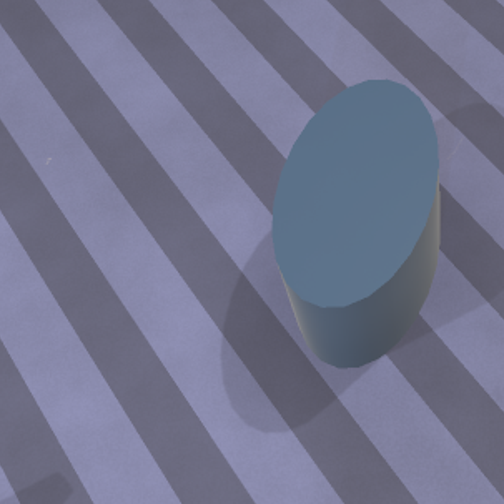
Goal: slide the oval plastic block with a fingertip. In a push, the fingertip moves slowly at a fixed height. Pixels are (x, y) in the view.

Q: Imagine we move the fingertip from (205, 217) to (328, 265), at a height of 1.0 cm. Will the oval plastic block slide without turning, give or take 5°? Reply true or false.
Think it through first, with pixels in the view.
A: In the view, it goes mostly right.
The center of mass is at (363, 222). Projected to the push's height, it's at (366, 240).
The push's line passes below the center of mass.
Pushing right, below the center of mass, turns it counterclockwise.
Answer: false
